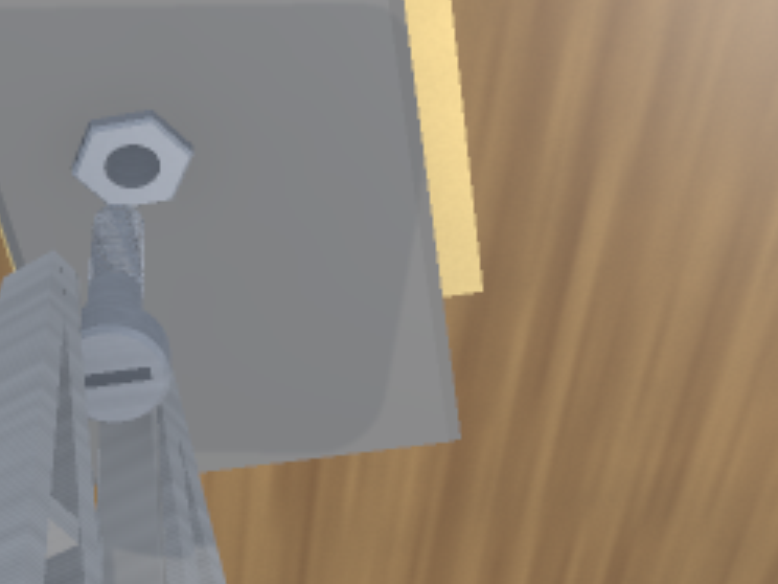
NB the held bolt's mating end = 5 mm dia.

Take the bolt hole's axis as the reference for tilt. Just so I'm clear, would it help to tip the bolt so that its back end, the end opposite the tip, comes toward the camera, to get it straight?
No
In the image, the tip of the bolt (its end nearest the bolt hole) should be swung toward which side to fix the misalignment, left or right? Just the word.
left
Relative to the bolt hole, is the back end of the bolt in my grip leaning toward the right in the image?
No
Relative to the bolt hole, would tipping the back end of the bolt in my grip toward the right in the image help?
Yes
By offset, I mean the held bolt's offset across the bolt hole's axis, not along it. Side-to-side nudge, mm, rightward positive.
1.5 mm
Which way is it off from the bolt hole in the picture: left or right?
Left
